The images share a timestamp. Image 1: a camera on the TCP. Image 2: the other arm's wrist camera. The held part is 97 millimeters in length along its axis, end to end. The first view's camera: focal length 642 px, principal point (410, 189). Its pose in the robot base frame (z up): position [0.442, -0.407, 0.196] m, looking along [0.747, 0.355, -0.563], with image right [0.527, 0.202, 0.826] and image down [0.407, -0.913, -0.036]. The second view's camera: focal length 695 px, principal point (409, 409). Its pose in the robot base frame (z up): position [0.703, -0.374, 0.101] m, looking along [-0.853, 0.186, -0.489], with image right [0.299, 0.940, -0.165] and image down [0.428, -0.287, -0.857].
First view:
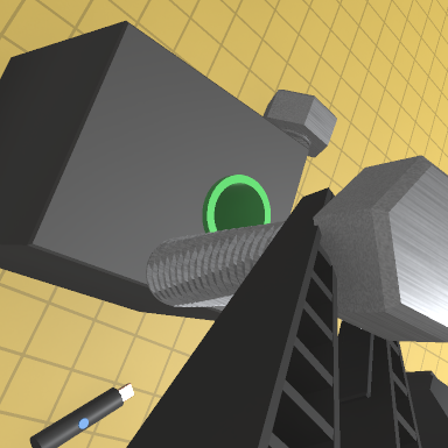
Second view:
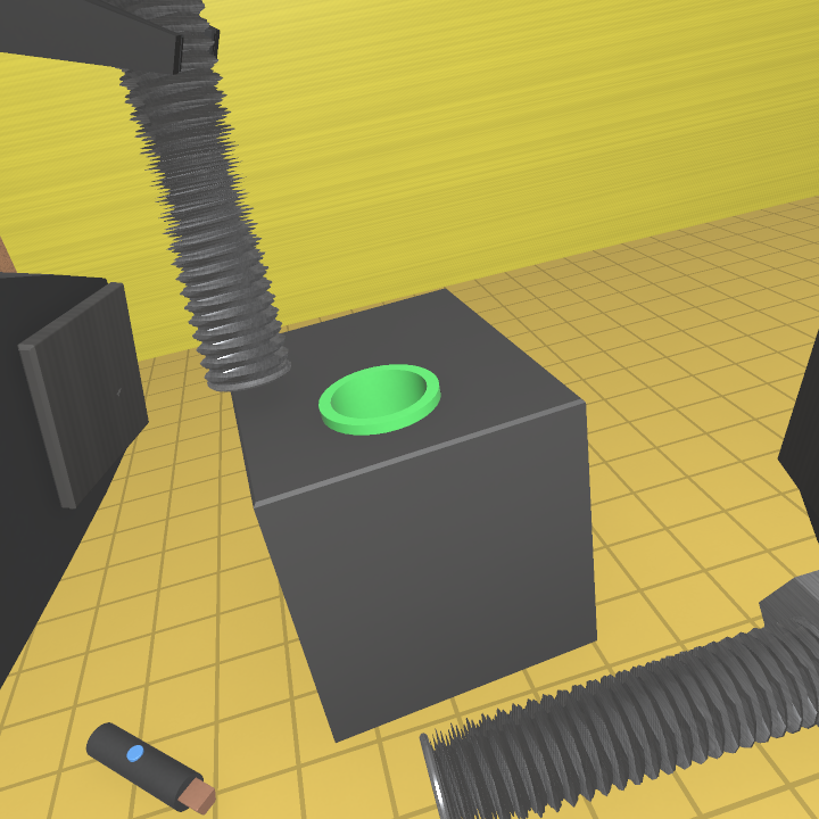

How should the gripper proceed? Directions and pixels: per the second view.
Swing the held part's tail end 8° toward the camera, pivoting on its tip. Move the held part 26.4 mm right and 16.4 mm toward the camera. Then guide it straight in.
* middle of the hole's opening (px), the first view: (240, 215)
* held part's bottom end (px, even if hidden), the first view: (177, 272)
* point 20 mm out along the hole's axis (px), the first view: (284, 214)
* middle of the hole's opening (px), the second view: (378, 392)
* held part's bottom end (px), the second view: (250, 377)
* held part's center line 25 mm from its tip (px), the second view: (221, 268)
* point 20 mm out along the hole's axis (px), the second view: (360, 306)
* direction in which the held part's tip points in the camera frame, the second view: [0.17, 0.92, 0.35]
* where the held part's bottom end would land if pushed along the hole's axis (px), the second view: (254, 391)
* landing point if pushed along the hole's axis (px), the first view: (169, 271)

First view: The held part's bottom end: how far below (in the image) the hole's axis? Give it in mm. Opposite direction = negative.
17.6

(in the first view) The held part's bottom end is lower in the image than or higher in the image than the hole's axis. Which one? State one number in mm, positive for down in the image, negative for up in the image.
17.6
